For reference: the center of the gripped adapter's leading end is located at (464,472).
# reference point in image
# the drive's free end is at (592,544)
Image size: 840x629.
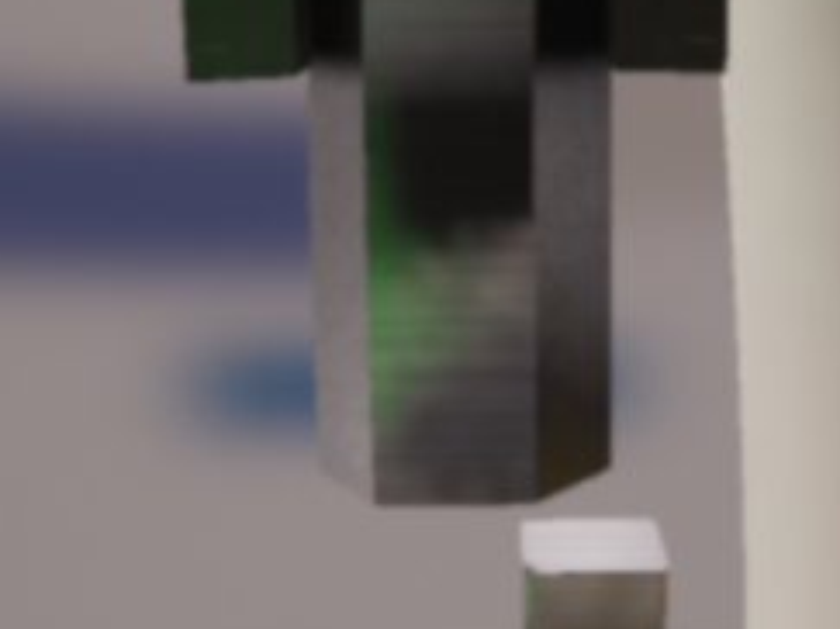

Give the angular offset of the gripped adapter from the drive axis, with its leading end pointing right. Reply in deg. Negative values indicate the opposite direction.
0
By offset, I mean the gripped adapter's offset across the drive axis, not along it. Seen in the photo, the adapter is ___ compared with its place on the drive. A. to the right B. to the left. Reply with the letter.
B
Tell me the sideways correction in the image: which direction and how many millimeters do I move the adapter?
Right, 11.5 mm
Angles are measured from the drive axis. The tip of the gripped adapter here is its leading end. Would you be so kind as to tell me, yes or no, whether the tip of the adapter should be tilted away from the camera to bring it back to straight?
Yes
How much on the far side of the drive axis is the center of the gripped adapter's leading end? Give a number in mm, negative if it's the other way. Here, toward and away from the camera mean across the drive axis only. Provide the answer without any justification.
-1.3
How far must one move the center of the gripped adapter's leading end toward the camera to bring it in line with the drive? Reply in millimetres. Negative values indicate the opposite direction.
-1.3
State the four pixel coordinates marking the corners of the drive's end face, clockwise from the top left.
(522,521), (654,520), (669,569), (522,571)
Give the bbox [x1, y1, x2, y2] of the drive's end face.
[522, 520, 669, 571]
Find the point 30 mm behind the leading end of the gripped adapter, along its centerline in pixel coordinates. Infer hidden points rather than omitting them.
(459,128)
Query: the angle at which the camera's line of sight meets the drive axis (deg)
69 degrees
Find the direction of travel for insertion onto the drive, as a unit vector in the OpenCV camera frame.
[0.01, 0.96, 0.28]
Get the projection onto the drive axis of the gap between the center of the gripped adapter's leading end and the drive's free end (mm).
7.4 mm
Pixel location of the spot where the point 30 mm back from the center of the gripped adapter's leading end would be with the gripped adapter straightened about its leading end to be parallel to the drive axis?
(458,128)
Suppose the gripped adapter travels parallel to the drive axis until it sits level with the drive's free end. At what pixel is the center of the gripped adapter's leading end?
(466,550)
